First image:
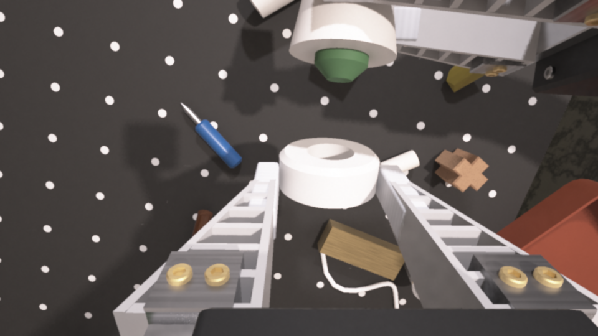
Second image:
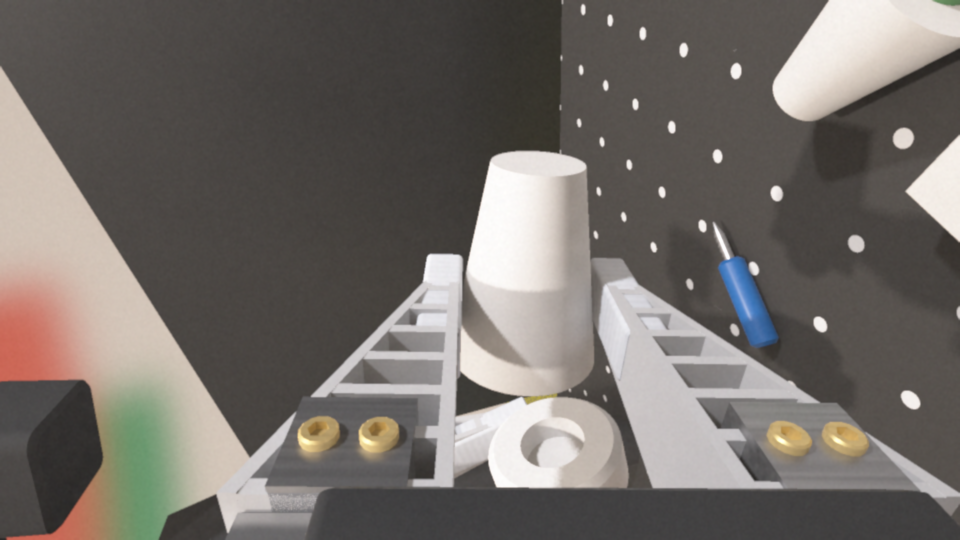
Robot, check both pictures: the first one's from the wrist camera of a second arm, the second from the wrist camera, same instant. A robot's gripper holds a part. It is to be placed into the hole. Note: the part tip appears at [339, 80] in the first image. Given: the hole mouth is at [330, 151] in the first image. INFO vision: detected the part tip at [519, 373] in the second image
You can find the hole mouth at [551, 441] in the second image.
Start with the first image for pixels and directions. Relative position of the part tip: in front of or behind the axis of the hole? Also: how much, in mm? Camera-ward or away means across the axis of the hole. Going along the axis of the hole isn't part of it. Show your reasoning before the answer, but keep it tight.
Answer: The first image: tip at [339, 80], hole at [330, 151]
The second image: tip at [519, 373], hole at [551, 441]
Let g be the gap along the axis, d the offset away from the first image's camera, and s the offset to the right in the first image
s ≈ 1.4 mm
In the first image it looks 27.7 mm out along the axis: 0.94 g + 0.33 d = 27.7
In the second image it looks -3.6 mm across the axis (right is positive): 1.0 d + 0.01 s = -3.6
Solving: g = 30.7 mm, d = -3.6 mm
Answer: 3.6 mm in front
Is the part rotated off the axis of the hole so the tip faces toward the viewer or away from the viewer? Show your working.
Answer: If it were straight, the part would be seen about 83° from end-on
It's seen about 101° from end-on
Its back end leans 101 - 83 = 18° away from the viewer, so its tip points toward the viewer
Answer: Toward
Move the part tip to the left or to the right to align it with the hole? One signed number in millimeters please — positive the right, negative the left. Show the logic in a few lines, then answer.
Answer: Tip at [339, 80], hole at [330, 151]
Gap along the axis ≈ 30.7 mm
Pushed straight in, it lands at [333, 154]
Its miss has a component of 3.3 px to the right
Scale that way ≈ 2.34 px/mm
Offset = 3.3 / 2.34 = 1.4 mm
Answer: -1.4
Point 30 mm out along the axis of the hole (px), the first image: [335, 80]
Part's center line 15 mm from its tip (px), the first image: [343, 40]
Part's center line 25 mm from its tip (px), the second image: [526, 299]
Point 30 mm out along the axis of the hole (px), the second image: [530, 369]
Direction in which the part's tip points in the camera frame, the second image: [-0.04, 0.89, 0.45]
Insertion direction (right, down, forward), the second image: [0.27, 0.86, 0.44]
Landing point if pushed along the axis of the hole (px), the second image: [541, 447]
